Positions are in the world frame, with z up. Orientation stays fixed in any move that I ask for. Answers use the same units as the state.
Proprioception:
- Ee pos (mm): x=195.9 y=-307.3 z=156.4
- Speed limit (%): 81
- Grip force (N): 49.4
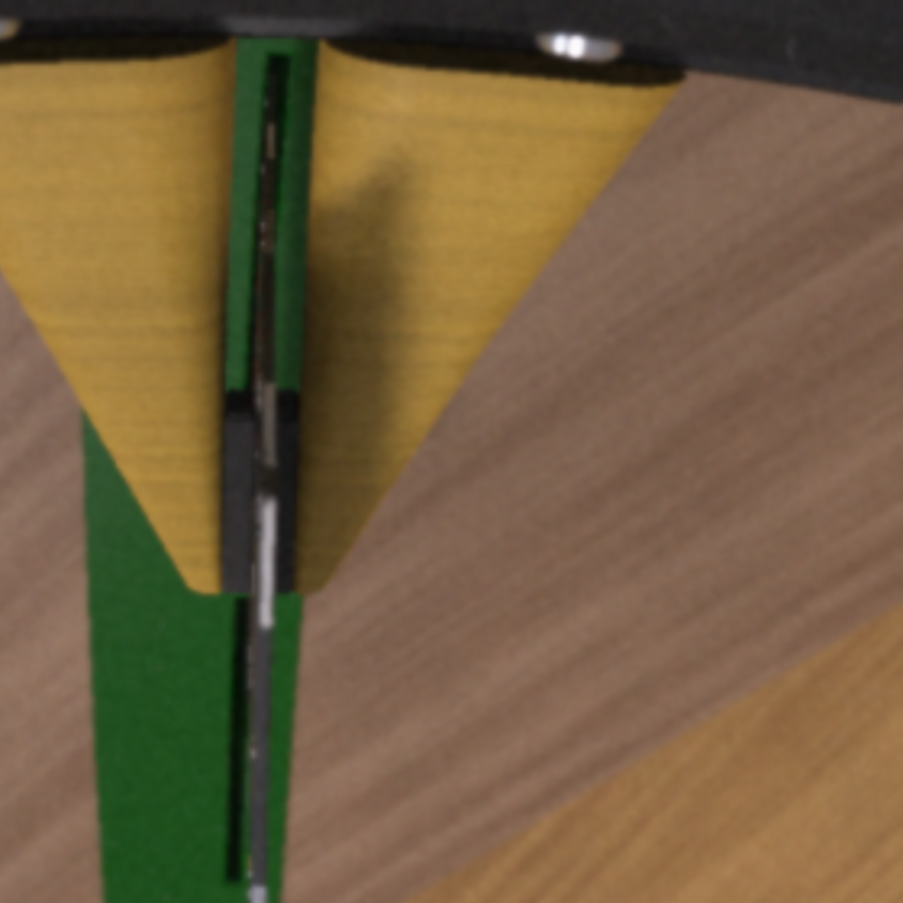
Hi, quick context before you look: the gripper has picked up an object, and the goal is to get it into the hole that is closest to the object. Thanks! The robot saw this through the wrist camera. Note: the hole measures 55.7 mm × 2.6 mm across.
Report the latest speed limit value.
81%
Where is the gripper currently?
x=195.9 y=-307.3 z=156.4
